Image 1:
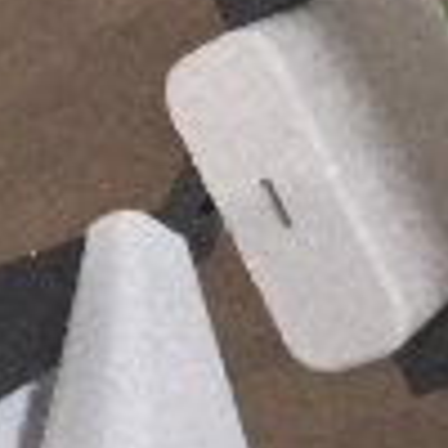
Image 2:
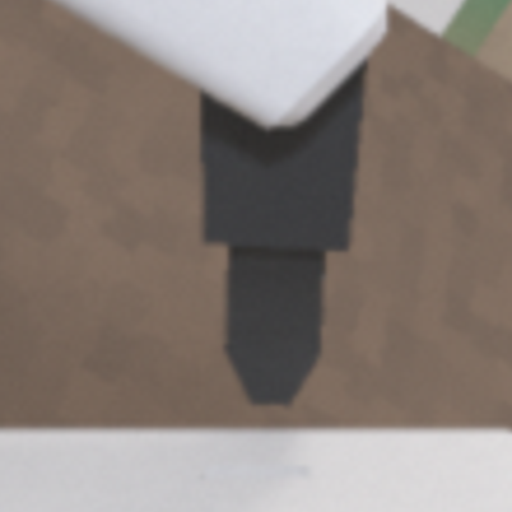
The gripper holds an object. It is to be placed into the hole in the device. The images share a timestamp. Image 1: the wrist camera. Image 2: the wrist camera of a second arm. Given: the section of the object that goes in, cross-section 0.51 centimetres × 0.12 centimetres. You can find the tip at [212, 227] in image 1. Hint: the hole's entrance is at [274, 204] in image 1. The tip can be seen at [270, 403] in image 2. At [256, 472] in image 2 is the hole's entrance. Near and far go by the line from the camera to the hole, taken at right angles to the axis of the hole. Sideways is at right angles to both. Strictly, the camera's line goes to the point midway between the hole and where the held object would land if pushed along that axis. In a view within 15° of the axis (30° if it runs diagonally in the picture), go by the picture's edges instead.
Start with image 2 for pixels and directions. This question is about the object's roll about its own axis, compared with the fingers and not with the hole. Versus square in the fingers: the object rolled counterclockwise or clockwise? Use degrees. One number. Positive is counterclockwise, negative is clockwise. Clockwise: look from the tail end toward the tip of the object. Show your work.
Across its tip, its midline runs from [251, 402] to [289, 404]
Square in the fingers, that would run from [251, 402] to [289, 404]
So it's rolled about 0°
Final answer: 0

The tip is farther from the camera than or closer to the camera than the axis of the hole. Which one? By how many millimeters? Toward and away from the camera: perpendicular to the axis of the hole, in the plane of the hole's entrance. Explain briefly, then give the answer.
Image 2: tip at [270, 403], hole at [256, 472]
Image 1: tip at [212, 227], hole at [274, 204]
Let g be the gap along the axis, d the offset away from image 2's camera, and s the offset to the right in image 2
s ≈ 0.8 mm
In image 2 it looks 3.6 mm out along the axis: 0.92 g + 0.38 d = 3.6
In image 1 it looks 6.3 mm out along the axis: 0.51 g + 0.86 d - 0.06 s = 6.3
Solving: g = 1.1 mm, d = 6.7 mm
Final answer: farther, 6.7 mm

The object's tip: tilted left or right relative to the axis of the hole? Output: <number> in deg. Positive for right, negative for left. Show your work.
Tip at [270, 403]
10 mm back along its center line: [278, 220]
If it were straight, that would be at [267, 221]
The difference has a component of 10.6 px right
At about 19.46 px/mm, that's 10.6 / 19.46 = 0.5 mm
Its tail end leans asin(0.5 / 10) = 3° that way, so its tip points left
Final answer: -3

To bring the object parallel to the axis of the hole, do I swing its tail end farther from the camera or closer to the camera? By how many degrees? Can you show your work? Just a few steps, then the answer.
Tip at [270, 403]
10 mm back along its center line: [278, 220]
If it were straight, that would be at [267, 221]
The difference has a component of 1.1 px farther from the camera
At about 5.61 px/mm, that's 1.1 / 5.61 = 0.2 mm
Its tail end leans asin(0.2 / 10) = 1° that way, so its tip points closer to the camera
Final answer: closer, 1 degree

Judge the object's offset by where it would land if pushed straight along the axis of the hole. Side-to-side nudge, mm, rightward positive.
-0.8 mm

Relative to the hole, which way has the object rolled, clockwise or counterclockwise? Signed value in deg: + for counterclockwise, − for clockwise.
0
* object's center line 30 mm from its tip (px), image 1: [31, 313]
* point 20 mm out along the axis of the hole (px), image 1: [173, 266]
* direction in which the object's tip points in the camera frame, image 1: [0.64, -0.26, 0.72]
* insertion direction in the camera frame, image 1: [0.60, -0.30, 0.74]
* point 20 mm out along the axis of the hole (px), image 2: [248, 81]
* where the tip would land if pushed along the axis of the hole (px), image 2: [271, 423]
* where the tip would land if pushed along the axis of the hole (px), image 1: [217, 224]

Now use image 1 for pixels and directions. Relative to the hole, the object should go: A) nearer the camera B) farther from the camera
A

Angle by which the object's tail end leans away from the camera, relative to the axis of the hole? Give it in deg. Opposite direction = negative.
1
